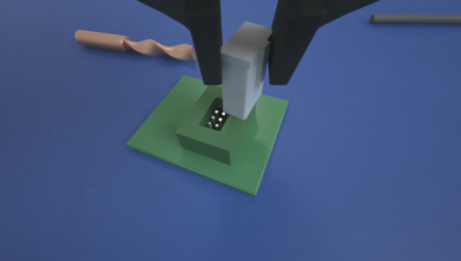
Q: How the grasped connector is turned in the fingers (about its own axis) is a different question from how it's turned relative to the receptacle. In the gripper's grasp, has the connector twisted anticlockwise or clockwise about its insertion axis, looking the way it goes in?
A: Clockwise

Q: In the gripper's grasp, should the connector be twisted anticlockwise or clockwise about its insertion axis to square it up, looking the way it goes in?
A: Anticlockwise

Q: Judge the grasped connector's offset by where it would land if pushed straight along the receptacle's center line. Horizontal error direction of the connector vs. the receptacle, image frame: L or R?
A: R

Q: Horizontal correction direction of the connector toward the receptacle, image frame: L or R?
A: L

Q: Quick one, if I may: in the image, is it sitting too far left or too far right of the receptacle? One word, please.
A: right

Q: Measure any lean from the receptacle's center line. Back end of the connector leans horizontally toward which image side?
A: Right

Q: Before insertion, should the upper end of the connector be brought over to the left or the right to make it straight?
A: left

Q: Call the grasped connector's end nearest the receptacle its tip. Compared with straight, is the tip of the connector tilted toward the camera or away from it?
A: The tip is tilted 1.9° away from the camera.

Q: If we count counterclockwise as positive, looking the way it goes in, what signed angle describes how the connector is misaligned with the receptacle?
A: -4.7°

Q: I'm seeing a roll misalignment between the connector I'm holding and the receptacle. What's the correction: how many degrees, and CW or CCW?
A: 4.7° CCW

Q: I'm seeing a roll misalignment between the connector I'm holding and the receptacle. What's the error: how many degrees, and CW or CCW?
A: 4.7° CW
